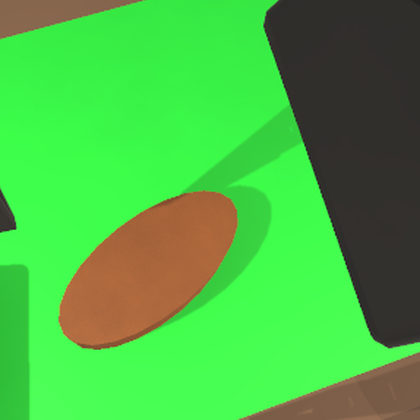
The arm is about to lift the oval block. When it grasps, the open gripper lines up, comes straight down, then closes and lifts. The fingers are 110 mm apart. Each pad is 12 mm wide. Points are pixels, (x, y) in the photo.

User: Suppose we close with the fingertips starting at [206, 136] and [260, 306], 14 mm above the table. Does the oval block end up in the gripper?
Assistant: No
